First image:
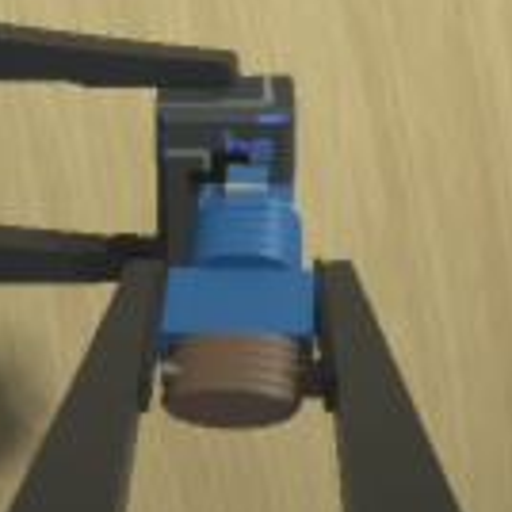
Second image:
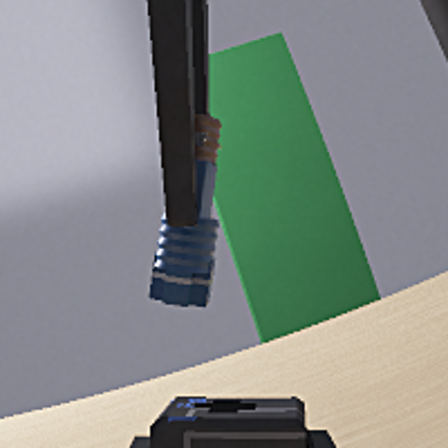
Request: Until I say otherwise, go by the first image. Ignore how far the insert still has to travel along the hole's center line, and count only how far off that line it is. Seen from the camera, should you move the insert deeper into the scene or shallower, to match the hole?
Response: Deeper
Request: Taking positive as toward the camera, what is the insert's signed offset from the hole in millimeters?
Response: +11.2 mm
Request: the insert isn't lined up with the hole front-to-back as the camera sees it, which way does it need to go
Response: back, away from the camera
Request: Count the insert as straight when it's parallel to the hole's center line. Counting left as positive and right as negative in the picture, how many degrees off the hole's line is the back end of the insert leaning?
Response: 2.7°
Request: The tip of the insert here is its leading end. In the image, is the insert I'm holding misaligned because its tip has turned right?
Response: Yes
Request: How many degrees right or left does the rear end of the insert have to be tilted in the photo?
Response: 2.7° right.
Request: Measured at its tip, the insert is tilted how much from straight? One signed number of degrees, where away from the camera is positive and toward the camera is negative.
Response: -8.7°
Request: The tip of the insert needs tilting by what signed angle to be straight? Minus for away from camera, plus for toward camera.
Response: -8.7°
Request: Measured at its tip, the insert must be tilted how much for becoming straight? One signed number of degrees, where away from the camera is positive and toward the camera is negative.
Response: +8.7°
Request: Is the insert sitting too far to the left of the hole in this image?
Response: No
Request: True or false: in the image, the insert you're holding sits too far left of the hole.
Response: False
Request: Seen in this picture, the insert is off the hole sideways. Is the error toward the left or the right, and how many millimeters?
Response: Toward the right, 3.1 mm
